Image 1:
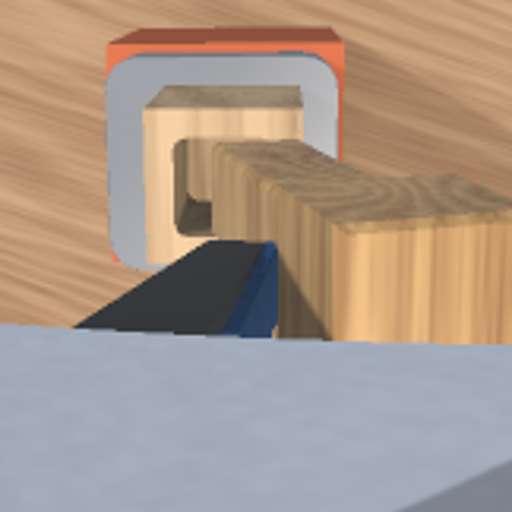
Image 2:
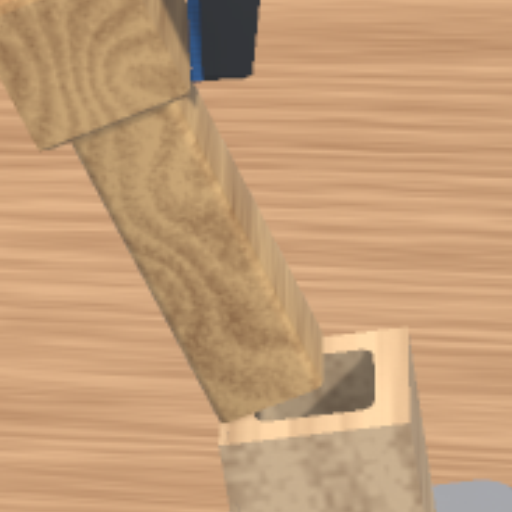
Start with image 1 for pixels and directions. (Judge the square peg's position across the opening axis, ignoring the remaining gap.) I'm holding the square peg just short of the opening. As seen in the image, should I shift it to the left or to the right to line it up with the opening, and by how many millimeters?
To the left, 6 mm

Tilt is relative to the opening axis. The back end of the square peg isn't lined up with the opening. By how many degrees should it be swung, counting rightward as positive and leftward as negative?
-15.9°

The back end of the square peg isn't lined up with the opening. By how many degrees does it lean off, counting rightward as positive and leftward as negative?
+15.9°

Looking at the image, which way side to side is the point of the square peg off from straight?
Left
